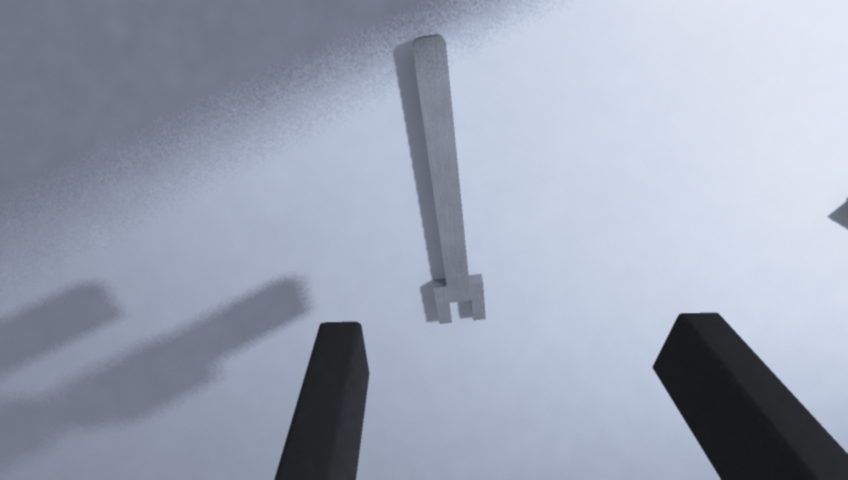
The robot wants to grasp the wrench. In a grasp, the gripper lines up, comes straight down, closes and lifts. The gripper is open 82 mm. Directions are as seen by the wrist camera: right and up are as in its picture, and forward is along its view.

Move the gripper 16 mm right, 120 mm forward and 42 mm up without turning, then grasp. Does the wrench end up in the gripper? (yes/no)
yes
